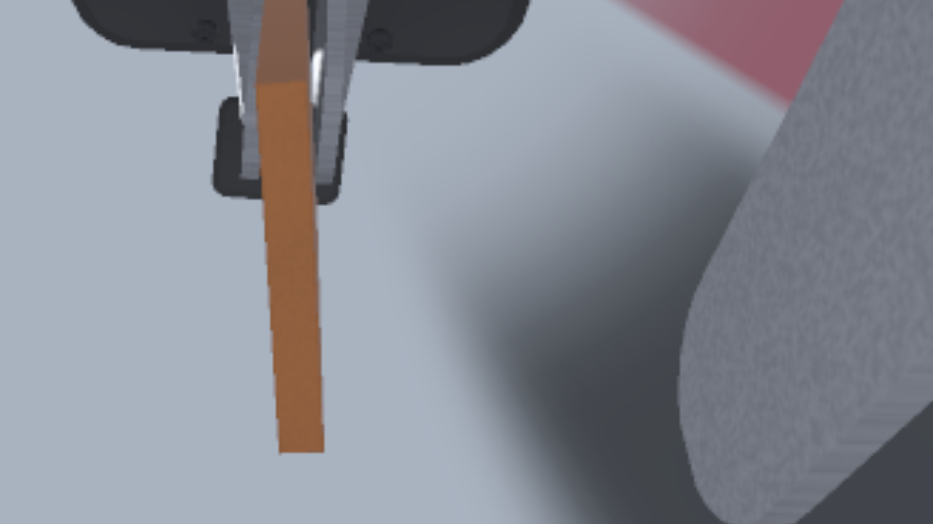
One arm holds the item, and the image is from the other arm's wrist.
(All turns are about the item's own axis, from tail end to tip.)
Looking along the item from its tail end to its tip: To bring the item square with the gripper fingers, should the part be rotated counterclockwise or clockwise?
Counterclockwise
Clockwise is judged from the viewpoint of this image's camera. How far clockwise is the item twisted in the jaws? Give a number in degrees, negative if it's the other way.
-8
